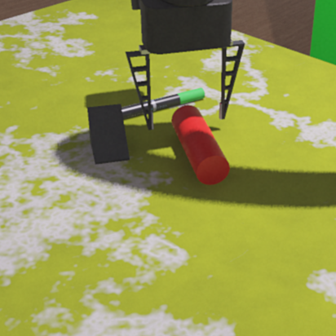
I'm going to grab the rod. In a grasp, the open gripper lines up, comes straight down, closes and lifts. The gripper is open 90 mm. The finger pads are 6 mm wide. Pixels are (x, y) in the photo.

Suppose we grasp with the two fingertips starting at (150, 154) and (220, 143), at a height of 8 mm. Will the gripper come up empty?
No
